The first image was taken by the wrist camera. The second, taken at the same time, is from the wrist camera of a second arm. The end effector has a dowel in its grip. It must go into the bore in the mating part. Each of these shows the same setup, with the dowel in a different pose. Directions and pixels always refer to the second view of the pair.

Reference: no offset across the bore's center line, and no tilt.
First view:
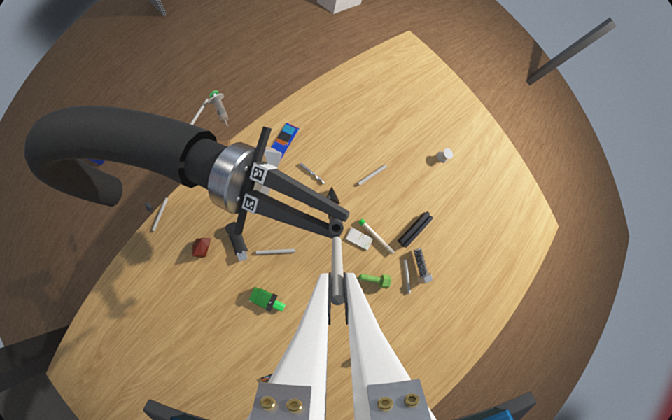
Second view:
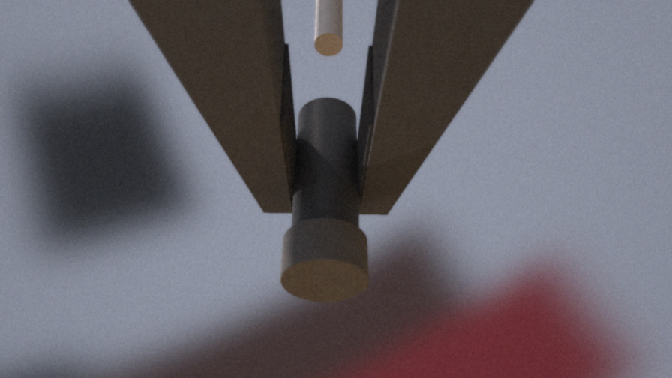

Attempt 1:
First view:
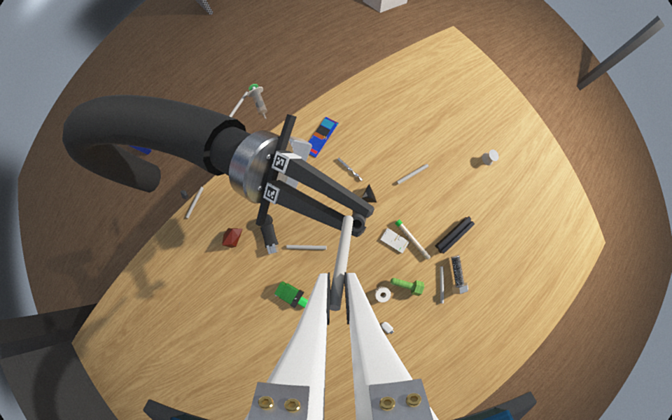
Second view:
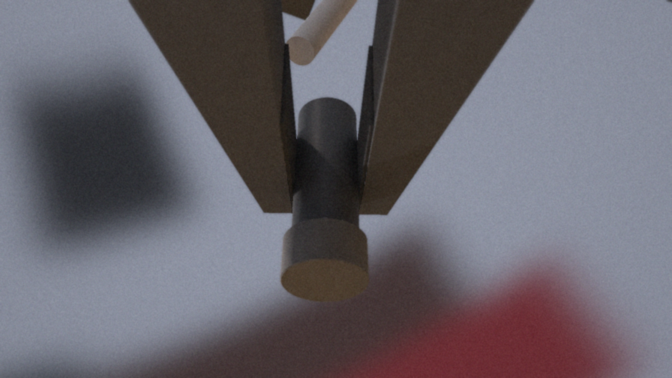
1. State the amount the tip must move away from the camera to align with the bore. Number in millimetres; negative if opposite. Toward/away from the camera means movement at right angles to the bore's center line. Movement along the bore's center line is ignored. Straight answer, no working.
8
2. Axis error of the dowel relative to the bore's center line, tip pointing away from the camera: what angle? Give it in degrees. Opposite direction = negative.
-10
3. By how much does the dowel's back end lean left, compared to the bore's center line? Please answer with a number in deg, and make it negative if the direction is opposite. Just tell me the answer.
-19
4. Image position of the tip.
[299, 51]

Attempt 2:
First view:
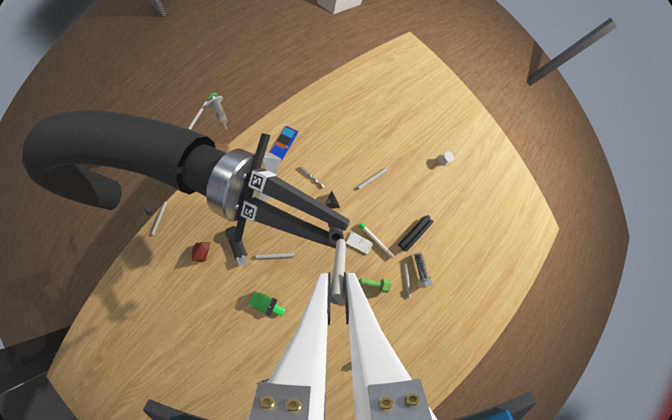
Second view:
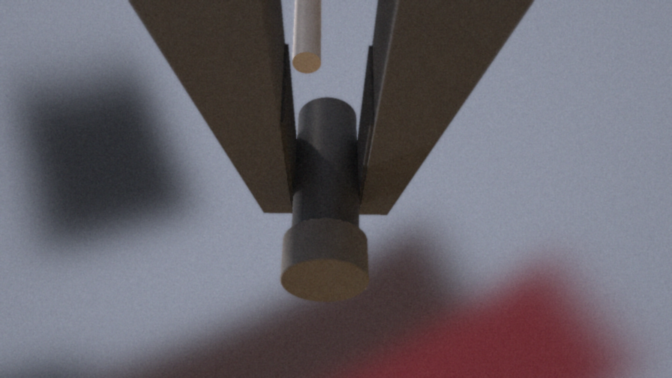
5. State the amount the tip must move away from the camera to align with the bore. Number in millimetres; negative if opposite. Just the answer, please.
-2
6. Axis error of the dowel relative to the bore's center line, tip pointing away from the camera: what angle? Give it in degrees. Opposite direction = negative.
4
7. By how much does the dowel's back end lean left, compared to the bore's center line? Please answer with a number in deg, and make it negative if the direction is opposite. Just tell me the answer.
1
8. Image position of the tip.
[306, 62]

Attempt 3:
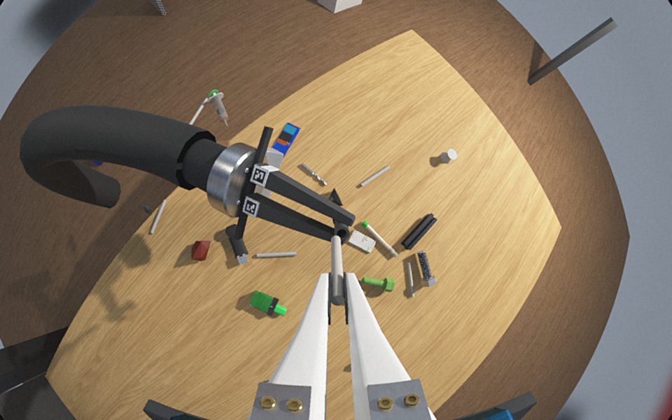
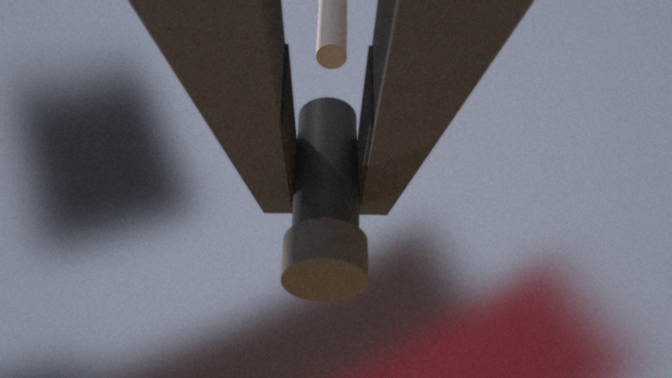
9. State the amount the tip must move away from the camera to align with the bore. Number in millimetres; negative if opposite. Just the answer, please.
5
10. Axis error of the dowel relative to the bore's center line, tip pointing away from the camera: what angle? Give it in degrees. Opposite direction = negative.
-1
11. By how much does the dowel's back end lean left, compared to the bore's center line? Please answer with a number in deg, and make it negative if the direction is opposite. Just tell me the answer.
-1
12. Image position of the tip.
[331, 56]

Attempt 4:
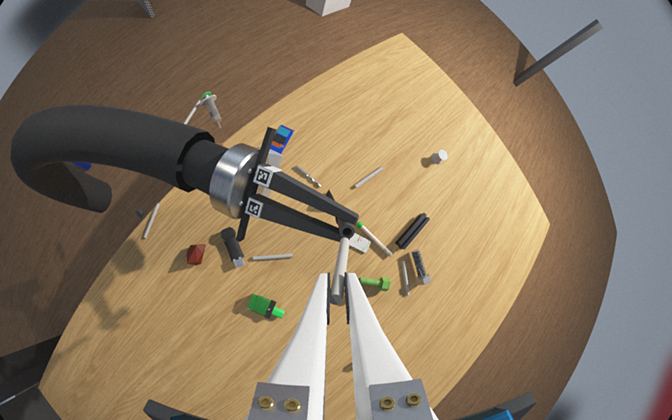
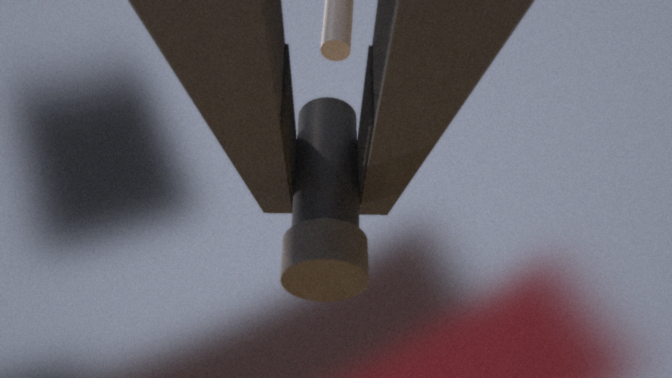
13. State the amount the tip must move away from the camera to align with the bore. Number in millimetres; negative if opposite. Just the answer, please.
4
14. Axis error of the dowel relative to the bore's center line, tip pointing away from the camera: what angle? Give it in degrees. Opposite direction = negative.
9
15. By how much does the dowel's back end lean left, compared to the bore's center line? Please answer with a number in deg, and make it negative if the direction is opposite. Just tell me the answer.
-3
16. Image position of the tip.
[335, 50]

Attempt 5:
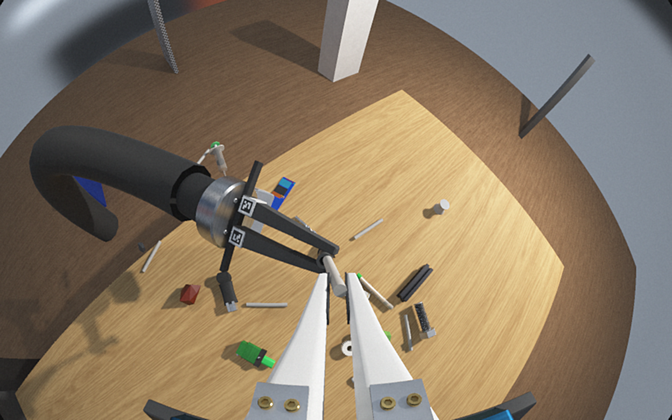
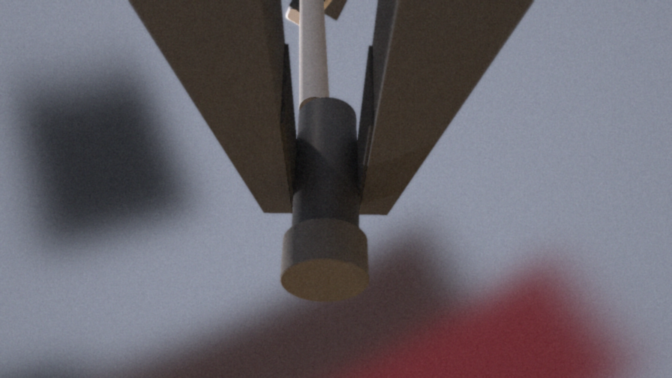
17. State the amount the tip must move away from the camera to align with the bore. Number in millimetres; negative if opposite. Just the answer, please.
-2
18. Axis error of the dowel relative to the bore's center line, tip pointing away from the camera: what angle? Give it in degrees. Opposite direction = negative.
-6
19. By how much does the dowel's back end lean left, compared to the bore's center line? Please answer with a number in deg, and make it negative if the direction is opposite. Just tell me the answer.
2
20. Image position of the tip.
[314, 109]
